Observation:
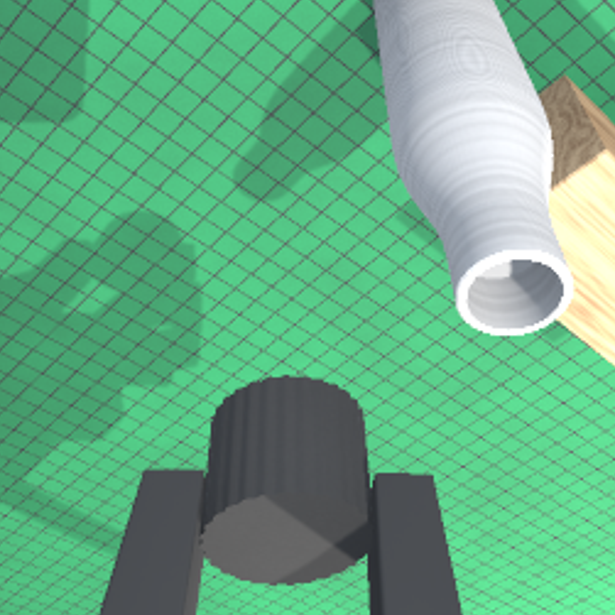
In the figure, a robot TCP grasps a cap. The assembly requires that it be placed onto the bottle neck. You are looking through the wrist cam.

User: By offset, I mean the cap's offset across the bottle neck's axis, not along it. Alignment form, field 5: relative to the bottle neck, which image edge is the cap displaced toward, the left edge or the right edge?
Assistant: Left edge
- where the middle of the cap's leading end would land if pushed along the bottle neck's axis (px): (290,383)
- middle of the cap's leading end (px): (288,424)
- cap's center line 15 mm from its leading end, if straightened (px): (283,513)

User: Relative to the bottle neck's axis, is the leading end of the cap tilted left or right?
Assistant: left
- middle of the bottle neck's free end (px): (514,295)

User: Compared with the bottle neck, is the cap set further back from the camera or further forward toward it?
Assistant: Further back
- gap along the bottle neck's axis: 0.82 cm
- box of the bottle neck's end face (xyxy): [455, 251, 574, 337]
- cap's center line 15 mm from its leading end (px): (288,514)
